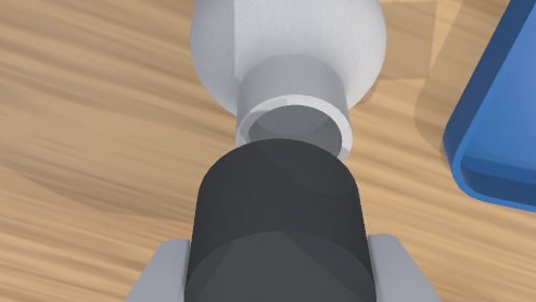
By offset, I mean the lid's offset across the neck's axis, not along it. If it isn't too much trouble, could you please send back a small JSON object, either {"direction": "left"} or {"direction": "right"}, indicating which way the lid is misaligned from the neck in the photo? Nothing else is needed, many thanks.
{"direction": "left"}
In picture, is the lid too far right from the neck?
No
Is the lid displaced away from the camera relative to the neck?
Yes
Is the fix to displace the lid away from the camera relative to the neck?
No
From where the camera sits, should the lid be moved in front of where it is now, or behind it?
in front
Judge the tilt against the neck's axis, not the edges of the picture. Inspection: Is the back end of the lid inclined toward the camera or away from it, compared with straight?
The back end is inclined 4° toward the camera.
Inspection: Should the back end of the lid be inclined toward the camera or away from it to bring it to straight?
The back end should be inclined 4° away from the camera.
